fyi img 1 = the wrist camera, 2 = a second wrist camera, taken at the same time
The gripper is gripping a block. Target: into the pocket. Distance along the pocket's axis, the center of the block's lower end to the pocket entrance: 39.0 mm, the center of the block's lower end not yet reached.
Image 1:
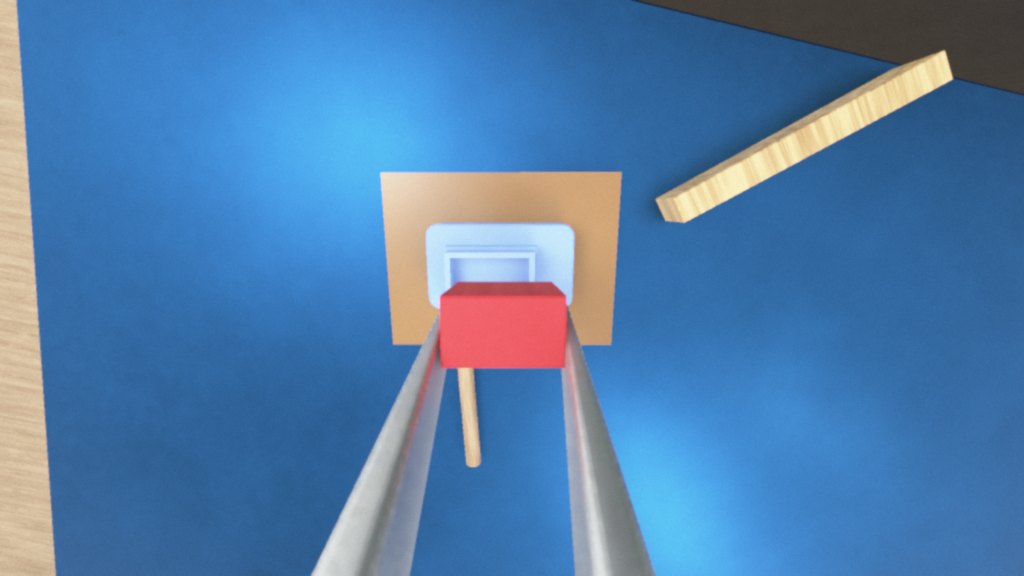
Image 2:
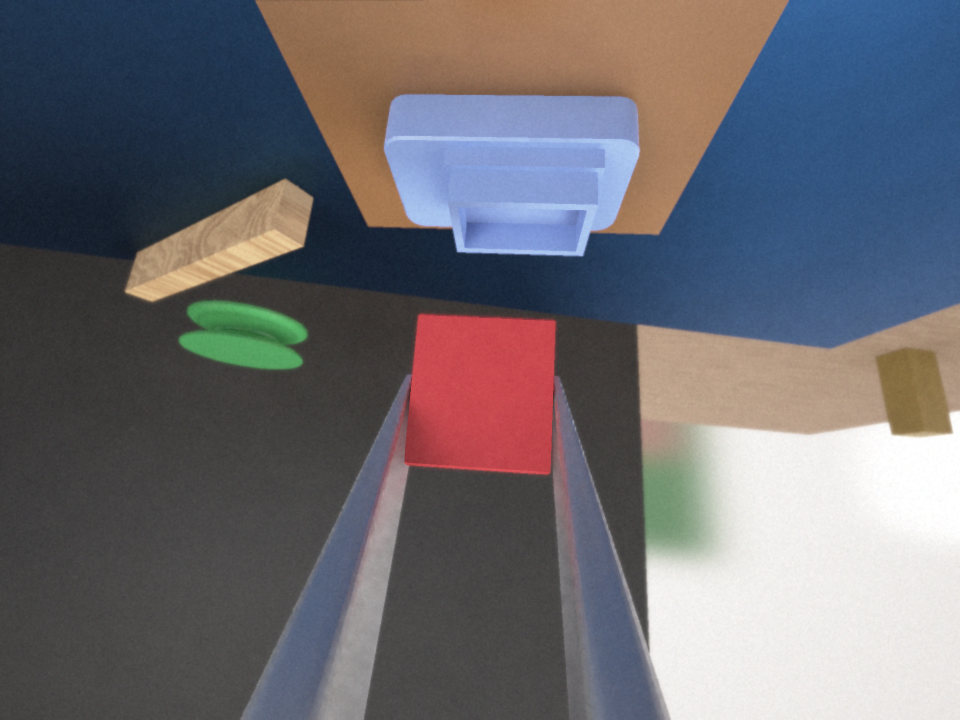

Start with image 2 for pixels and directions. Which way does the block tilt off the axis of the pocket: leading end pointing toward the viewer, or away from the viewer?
Toward
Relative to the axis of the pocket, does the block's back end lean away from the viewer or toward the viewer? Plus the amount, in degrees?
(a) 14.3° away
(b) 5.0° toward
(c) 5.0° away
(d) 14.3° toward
c
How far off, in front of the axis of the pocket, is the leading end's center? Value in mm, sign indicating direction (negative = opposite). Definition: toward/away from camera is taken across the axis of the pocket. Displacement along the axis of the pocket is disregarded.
4
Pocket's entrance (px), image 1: (489, 281)
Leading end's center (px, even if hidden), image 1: (505, 308)
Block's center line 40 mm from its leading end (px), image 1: (503, 329)
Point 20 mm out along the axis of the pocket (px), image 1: (487, 289)
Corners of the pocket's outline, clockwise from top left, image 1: (449, 258), (529, 258), (528, 304), (451, 304)
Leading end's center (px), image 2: (488, 327)
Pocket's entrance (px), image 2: (520, 230)
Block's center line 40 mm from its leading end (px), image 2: (480, 453)
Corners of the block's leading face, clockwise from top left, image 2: (421, 313), (553, 319), (547, 339), (433, 333)
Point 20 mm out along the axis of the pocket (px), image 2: (518, 281)
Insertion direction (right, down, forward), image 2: [0.06, -0.95, 0.30]
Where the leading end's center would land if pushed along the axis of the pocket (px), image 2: (495, 223)
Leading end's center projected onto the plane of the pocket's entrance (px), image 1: (506, 289)
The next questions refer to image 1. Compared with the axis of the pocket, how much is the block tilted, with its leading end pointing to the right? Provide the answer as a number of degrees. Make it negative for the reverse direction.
-0.4
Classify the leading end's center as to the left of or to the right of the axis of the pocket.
Right
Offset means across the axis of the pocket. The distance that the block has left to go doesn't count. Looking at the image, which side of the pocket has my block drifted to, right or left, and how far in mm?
Right, 9 mm
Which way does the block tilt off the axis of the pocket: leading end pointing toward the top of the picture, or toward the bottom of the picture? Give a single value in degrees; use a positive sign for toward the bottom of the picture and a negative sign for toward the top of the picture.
5.0
